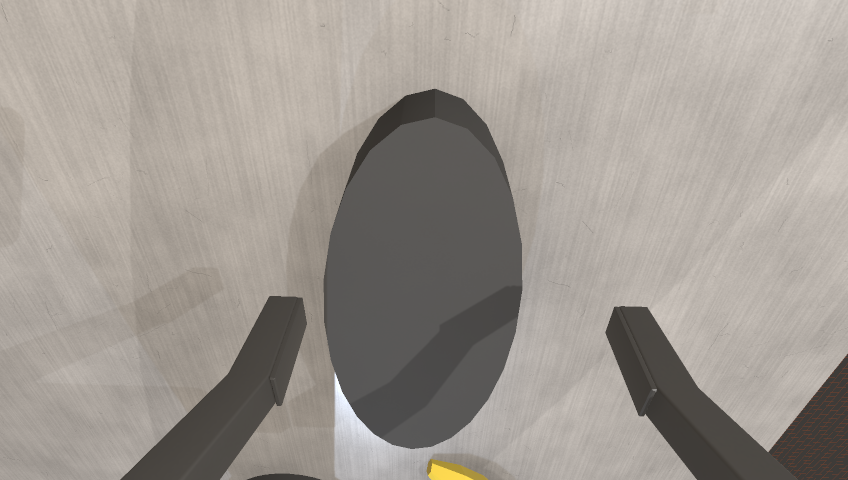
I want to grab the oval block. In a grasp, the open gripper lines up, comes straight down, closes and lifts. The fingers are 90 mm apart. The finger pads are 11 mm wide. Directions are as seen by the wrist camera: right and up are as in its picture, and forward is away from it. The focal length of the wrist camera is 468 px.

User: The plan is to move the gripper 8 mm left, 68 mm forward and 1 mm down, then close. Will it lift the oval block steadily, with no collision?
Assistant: Yes

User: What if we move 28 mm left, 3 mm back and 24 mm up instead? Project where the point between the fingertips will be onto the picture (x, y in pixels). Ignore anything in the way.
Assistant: (362, 232)

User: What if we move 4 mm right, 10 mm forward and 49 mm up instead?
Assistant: (467, 154)
